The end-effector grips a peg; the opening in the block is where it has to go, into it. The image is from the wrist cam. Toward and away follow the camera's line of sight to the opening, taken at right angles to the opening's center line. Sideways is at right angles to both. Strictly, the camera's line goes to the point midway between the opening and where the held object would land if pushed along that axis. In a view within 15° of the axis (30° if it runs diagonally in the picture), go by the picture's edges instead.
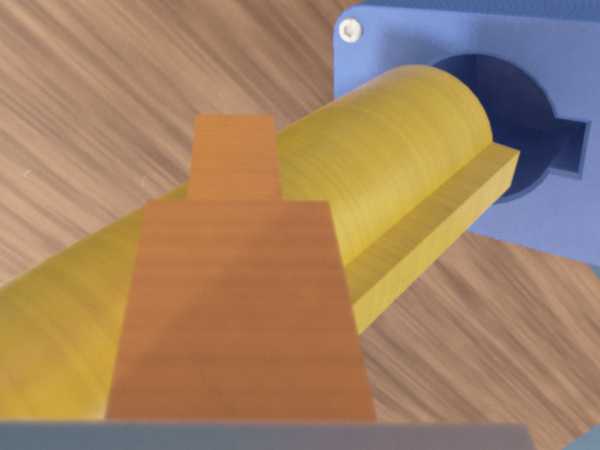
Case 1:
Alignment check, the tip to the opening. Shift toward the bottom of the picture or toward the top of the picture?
down

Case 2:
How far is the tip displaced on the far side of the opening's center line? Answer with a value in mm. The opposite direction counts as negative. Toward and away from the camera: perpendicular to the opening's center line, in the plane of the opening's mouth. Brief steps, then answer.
Tip at [420, 135], opening at [472, 130]
Gap along the axis ≈ 12.2 mm
Pushed straight in, it lands at [444, 115]
Its miss has a component of 9.7 px to the far side
Scale that way ≈ 4.16 px/mm
Offset = 9.7 / 4.16 = 2.3 mm
=> 2.3

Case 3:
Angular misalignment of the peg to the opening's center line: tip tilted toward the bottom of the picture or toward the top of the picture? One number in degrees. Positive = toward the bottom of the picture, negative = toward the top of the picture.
2

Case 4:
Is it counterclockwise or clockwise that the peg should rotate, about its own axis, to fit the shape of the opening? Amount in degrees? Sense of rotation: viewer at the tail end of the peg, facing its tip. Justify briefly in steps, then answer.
Across its tip, its midline runs from [349, 110] to [502, 164]
Matched to the opening, that would run from [348, 120] to [504, 153]
So it's rolled about 8° clockwise
=> 8° counterclockwise

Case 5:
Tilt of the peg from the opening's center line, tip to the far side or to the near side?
near side

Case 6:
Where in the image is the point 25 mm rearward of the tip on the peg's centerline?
[355, 182]

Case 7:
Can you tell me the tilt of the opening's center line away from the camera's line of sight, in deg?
30

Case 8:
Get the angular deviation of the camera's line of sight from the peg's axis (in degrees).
35

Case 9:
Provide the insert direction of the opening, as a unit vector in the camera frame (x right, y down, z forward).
[0.62, -0.42, 0.66]

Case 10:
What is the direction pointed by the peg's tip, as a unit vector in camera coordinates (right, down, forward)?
[0.66, -0.40, 0.63]

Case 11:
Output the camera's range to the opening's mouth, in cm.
15.3 cm

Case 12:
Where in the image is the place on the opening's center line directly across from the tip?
[449, 152]

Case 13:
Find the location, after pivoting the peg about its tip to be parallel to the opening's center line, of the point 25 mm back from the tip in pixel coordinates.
[361, 184]
